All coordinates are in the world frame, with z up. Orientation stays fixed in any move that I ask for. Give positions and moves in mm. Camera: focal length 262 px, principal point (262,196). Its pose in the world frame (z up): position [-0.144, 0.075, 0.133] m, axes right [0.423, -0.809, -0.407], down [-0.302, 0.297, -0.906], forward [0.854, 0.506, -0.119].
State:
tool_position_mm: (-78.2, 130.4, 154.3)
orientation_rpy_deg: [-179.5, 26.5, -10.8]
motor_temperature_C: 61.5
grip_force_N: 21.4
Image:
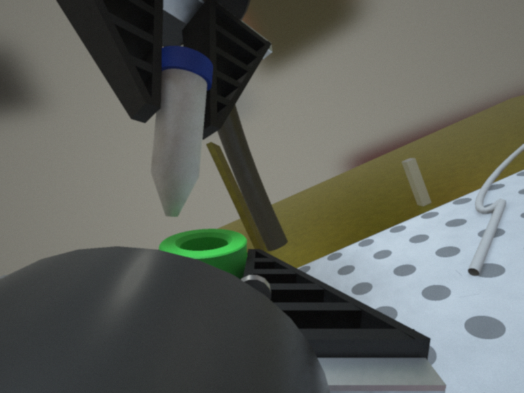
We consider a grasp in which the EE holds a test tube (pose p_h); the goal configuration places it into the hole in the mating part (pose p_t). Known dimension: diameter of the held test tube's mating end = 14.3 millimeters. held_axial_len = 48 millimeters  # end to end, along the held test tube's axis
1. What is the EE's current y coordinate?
130.4
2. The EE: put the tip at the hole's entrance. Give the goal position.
(-74.1, 126.7, 143.1)
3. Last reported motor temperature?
61.5 C
